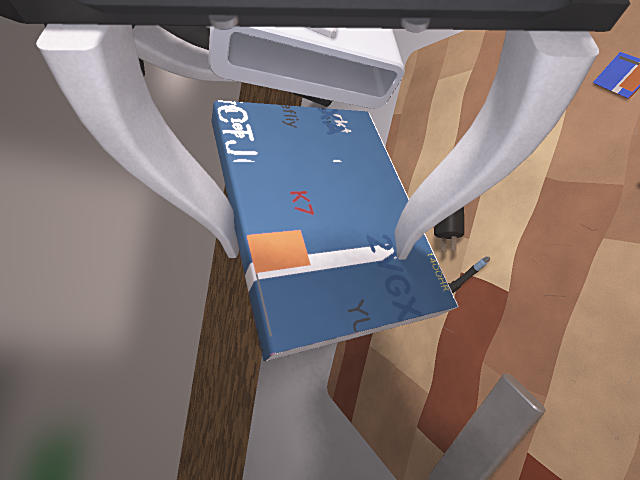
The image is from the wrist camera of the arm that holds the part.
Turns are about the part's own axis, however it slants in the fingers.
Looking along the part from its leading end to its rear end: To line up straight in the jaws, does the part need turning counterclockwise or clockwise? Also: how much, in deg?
Clockwise, 20°
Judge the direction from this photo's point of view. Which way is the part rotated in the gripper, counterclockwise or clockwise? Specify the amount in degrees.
Clockwise, 20°
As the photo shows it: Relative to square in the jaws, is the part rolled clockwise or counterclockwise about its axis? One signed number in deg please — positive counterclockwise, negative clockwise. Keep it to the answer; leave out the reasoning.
-20
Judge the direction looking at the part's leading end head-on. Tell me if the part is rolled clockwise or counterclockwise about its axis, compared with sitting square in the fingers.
Counterclockwise
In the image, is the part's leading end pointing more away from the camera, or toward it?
Away
